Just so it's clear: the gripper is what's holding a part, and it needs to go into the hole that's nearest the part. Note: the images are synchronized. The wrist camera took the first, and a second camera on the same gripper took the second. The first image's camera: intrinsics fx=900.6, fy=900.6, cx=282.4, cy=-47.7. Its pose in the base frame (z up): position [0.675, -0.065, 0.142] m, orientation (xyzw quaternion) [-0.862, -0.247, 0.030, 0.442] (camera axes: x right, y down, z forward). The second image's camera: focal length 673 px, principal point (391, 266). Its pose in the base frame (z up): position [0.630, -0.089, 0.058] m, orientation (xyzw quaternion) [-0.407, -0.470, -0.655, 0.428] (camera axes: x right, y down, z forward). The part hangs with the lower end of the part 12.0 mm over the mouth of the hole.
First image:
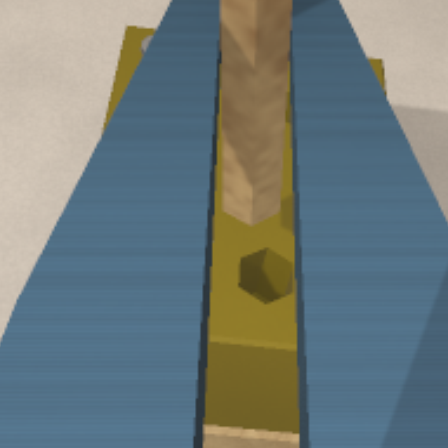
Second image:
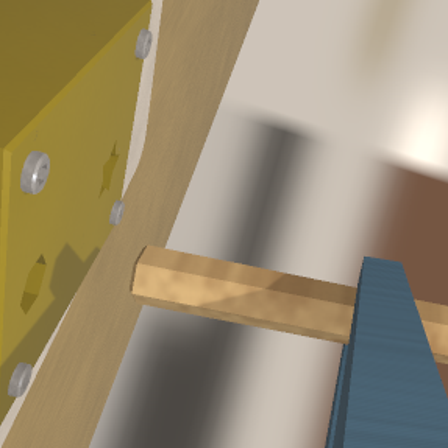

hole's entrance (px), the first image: (266, 275)
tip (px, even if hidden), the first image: (251, 199)
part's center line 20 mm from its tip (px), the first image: (254, 99)
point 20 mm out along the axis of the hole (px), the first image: (292, 181)
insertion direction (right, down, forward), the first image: [-0.17, 0.78, 0.61]
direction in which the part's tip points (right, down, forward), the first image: [-0.04, 0.75, 0.66]
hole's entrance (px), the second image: (33, 284)
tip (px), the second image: (138, 273)
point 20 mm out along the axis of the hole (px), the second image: (188, 322)
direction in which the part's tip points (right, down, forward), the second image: [-0.97, -0.20, -0.10]
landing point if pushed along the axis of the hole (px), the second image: (44, 249)
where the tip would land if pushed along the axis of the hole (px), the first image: (238, 253)
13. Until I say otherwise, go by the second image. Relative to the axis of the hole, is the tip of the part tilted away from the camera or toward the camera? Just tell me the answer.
away
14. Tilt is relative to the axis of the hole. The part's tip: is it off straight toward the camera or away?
Away, by 8°.
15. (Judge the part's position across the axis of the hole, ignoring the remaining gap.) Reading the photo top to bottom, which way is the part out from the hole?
Toward the top
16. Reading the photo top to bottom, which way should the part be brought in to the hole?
Toward the bottom
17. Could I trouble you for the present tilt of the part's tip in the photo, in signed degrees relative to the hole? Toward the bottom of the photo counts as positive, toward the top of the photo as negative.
+3°
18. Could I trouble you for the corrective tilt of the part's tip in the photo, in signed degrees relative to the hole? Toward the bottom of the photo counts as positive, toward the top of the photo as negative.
-3°
